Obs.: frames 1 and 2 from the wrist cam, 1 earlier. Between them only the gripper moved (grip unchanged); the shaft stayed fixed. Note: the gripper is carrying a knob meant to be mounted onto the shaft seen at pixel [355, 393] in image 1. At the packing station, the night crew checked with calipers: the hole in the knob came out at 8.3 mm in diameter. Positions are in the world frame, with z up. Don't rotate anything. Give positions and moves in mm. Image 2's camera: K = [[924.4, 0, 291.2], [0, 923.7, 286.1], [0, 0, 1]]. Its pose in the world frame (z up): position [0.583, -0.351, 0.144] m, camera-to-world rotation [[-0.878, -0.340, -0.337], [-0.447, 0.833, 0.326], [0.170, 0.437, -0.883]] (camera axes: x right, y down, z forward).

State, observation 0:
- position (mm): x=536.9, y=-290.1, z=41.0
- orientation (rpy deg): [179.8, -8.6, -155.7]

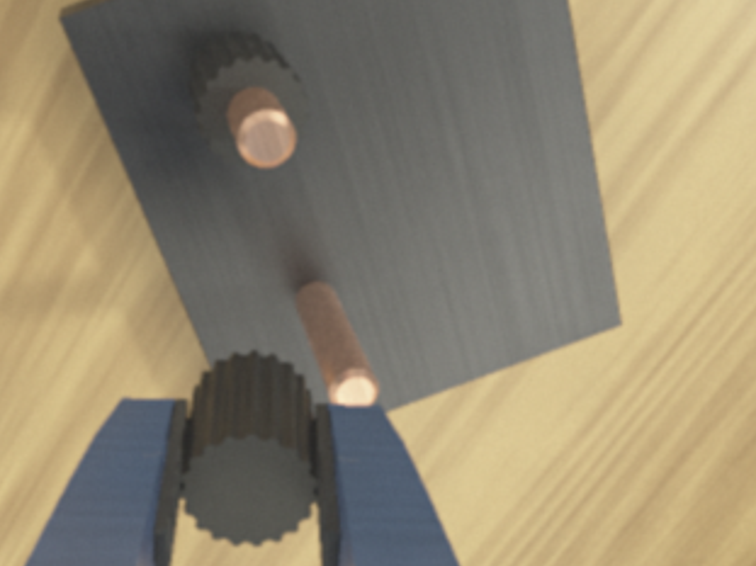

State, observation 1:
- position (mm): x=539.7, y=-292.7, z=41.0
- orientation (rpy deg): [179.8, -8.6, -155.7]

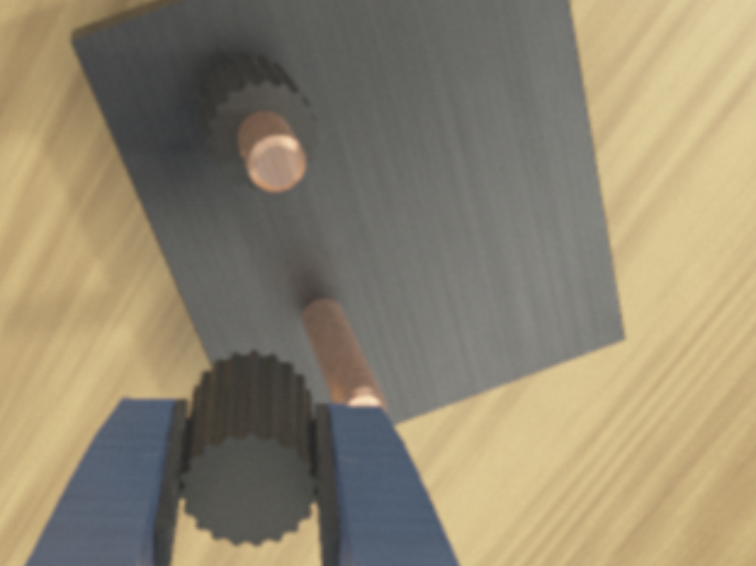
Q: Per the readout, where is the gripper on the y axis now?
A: -292.7

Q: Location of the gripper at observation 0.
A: x=536.9, y=-290.1, z=41.0

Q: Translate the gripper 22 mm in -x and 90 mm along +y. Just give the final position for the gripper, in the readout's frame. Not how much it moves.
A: x=517.7, y=-202.7, z=41.0
